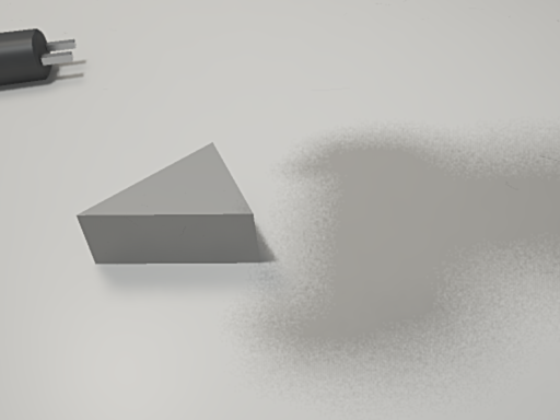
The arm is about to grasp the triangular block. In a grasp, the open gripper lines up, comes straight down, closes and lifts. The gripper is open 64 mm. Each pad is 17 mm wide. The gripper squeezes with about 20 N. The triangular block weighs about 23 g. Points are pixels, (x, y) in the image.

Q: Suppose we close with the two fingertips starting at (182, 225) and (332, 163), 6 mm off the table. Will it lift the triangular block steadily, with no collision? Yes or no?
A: No
